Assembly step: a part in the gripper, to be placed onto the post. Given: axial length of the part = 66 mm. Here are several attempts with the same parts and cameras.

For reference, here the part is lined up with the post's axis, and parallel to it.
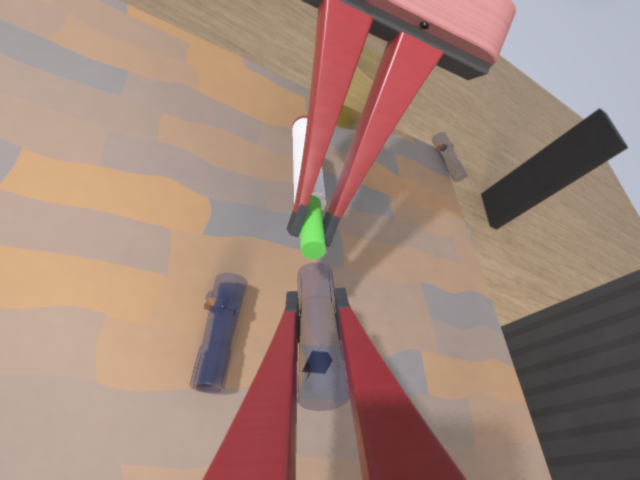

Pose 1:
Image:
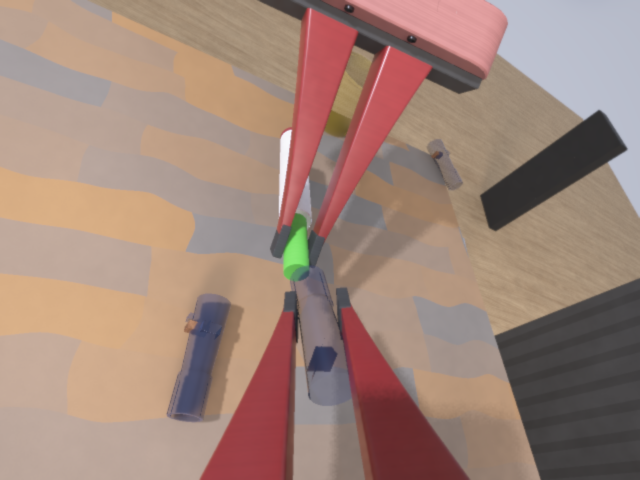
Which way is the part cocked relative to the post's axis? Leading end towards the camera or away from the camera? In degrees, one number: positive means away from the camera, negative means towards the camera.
8
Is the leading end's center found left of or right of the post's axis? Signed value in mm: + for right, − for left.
5.5
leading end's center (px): [307, 278]
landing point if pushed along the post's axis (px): [307, 273]
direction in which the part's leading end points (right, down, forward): [-0.18, -0.57, 0.80]

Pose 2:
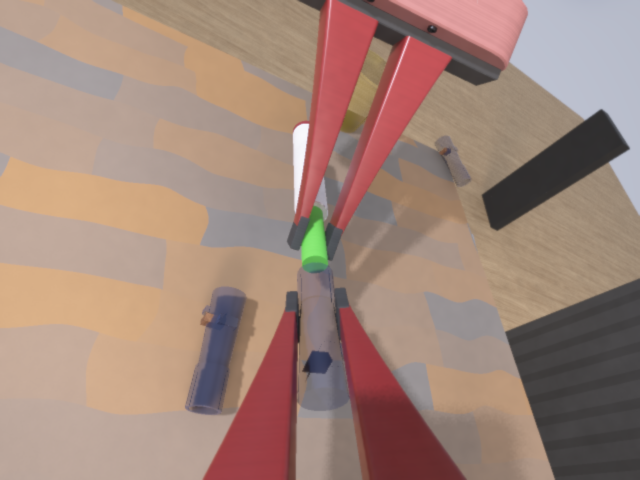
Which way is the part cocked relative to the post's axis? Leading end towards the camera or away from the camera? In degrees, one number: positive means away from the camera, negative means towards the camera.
0
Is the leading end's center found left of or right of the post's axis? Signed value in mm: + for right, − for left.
-0.4
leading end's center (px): [314, 274]
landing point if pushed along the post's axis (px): [314, 266]
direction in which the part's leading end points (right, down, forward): [-0.06, -0.69, 0.72]

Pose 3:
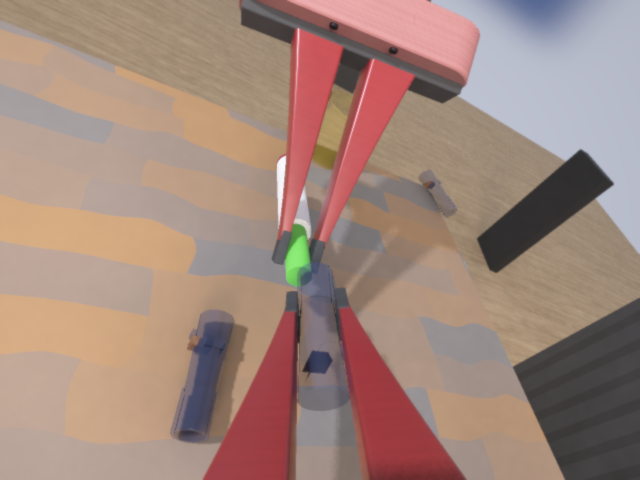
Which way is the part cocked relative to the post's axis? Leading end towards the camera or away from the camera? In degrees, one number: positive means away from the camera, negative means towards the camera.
-8
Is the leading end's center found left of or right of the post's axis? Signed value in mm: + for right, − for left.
8.2
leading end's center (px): [314, 274]
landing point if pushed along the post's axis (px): [314, 271]
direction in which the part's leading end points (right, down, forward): [-0.06, -0.69, 0.72]

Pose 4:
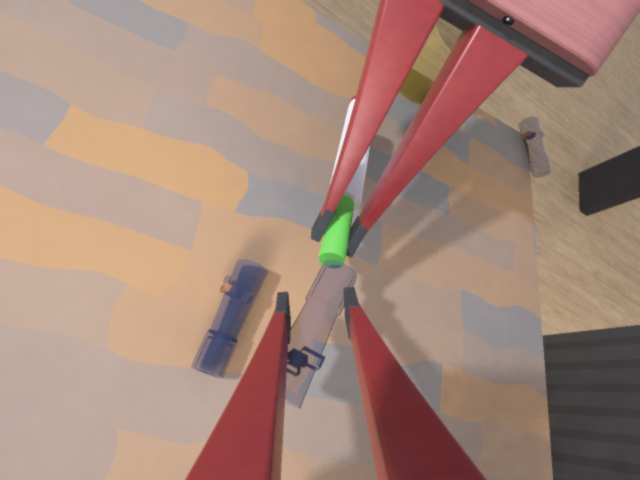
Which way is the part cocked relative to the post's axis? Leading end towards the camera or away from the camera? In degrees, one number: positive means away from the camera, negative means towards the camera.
-10
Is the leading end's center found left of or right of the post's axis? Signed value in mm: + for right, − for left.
5.4
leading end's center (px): [340, 269]
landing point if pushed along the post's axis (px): [341, 261]
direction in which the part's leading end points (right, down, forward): [0.42, -0.79, 0.44]

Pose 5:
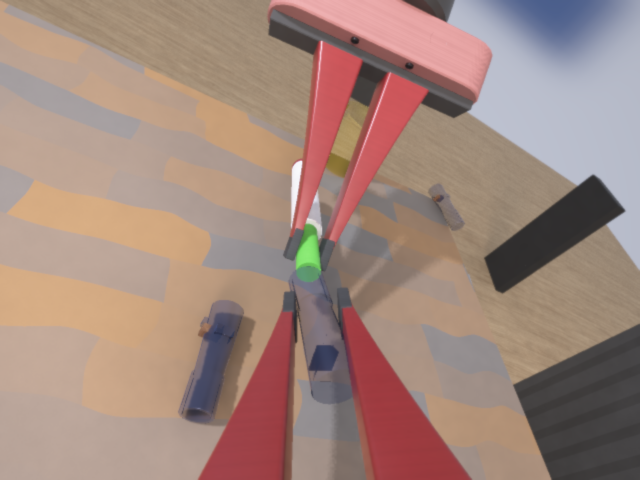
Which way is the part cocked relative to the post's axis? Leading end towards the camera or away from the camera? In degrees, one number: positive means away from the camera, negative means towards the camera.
0
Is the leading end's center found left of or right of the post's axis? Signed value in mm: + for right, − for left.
-1.6
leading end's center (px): [306, 280]
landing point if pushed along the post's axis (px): [305, 265]
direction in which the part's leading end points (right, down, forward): [-0.21, -0.54, 0.82]

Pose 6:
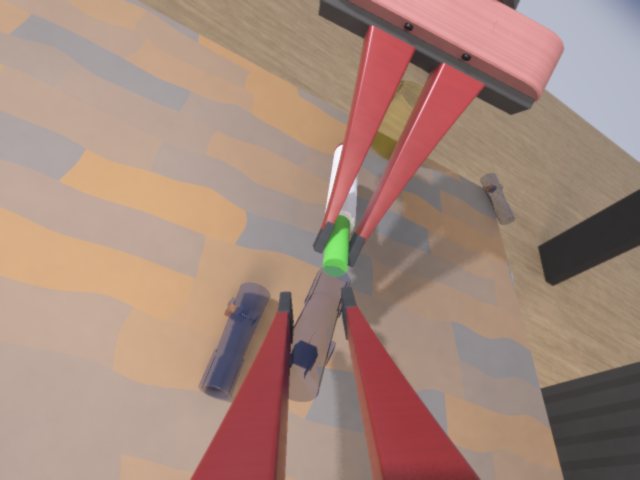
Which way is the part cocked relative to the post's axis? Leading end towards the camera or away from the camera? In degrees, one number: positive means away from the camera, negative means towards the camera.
5
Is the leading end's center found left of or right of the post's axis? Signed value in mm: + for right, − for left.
-0.3
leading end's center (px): [333, 280]
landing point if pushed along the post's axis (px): [334, 264]
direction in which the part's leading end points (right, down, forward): [0.26, -0.52, 0.81]

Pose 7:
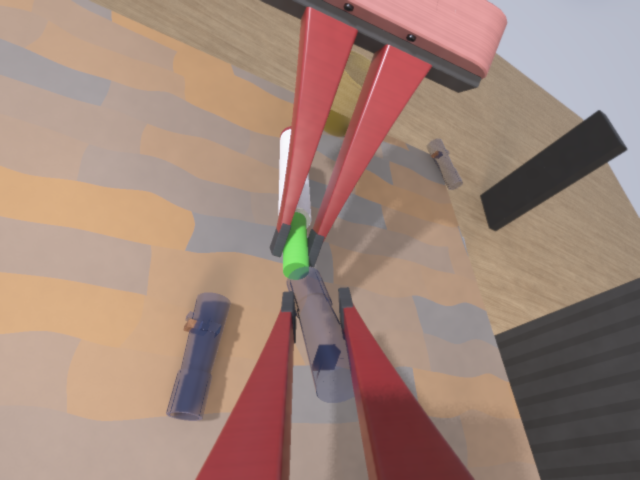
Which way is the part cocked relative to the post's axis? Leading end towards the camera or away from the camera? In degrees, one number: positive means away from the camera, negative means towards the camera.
10
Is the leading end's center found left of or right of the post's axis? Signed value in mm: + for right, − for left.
3.9
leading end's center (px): [303, 280]
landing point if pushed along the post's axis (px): [303, 273]
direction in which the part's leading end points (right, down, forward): [-0.25, -0.53, 0.81]
